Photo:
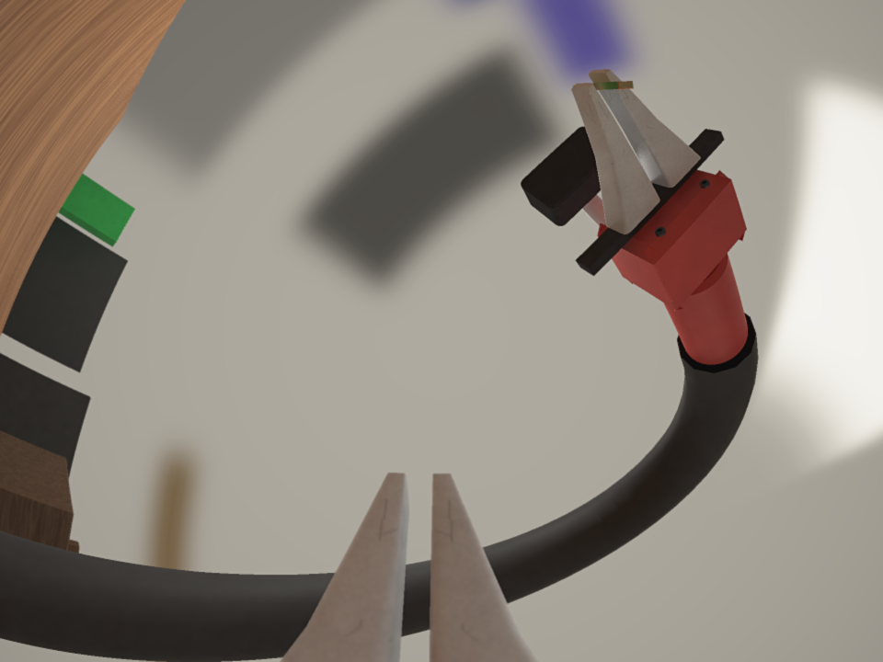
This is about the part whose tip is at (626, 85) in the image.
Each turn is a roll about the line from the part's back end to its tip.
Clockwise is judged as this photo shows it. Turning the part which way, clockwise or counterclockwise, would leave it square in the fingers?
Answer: Counterclockwise
